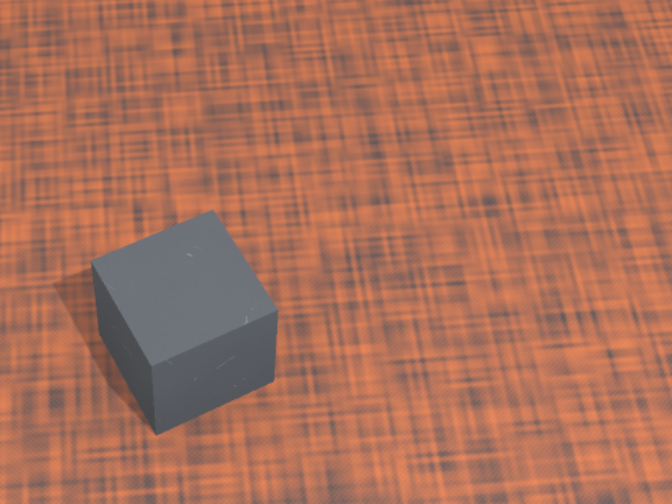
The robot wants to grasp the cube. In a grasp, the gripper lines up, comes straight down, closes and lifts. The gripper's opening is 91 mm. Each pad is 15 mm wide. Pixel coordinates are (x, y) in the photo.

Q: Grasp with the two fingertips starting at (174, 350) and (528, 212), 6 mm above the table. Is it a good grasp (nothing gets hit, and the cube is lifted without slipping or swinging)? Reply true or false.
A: false
